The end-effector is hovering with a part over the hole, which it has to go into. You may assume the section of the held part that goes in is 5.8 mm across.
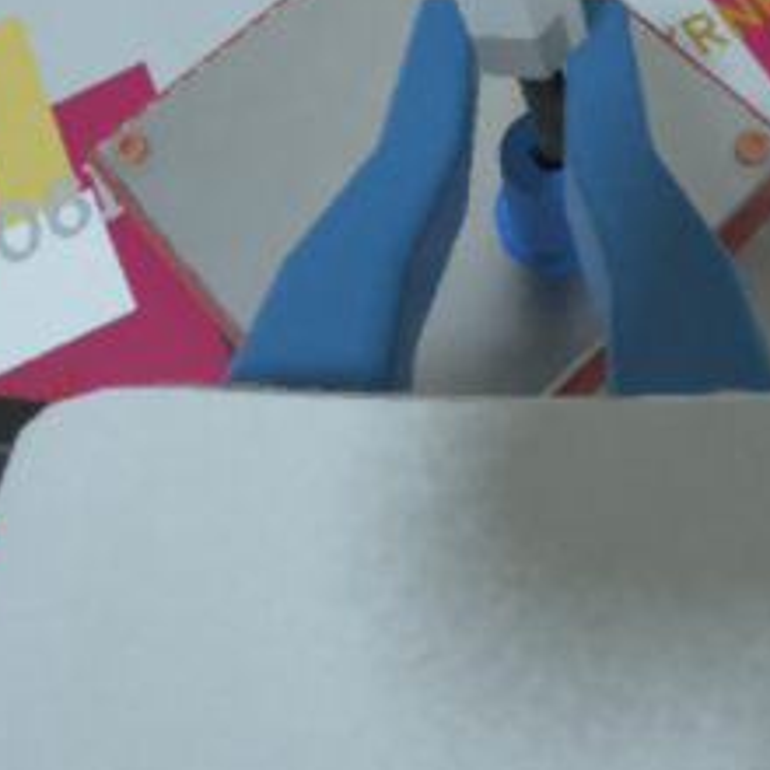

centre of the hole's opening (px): x=551, y=152
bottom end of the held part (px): x=560, y=142
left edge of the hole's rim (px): x=530, y=153
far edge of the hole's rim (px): x=550, y=134
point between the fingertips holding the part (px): x=523, y=35
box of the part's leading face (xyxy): [540, 124, 581, 161]
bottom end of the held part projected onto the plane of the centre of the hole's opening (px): x=561, y=164
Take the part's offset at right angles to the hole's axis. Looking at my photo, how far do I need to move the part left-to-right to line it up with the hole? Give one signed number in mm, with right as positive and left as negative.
-1.4 mm
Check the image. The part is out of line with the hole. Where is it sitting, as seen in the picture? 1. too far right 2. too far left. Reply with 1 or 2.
1
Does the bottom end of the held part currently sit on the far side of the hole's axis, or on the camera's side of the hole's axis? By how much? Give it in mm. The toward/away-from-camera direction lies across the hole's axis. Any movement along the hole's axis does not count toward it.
1.8 mm to the camera's side
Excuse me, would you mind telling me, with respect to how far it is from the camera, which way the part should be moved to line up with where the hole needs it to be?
Farther from the camera
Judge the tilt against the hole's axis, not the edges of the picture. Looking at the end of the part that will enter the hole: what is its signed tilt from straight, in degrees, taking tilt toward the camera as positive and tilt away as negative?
4.7°
